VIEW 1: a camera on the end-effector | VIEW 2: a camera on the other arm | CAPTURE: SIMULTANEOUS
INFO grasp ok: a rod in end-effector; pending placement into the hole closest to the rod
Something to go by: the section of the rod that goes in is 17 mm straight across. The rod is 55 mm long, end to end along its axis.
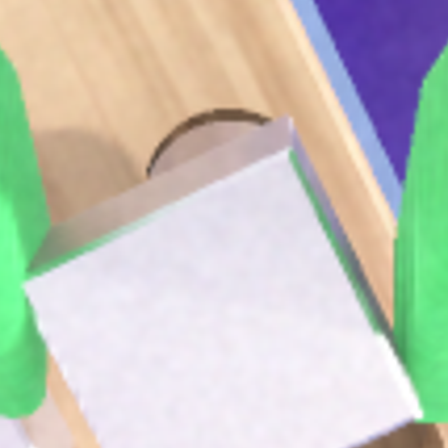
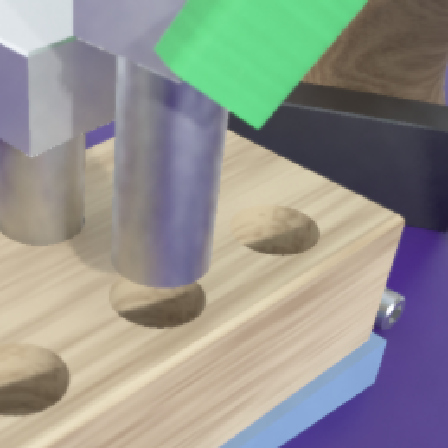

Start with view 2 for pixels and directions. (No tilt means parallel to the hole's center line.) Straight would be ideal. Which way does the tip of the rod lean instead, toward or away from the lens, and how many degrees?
Toward the lens, 1.9°
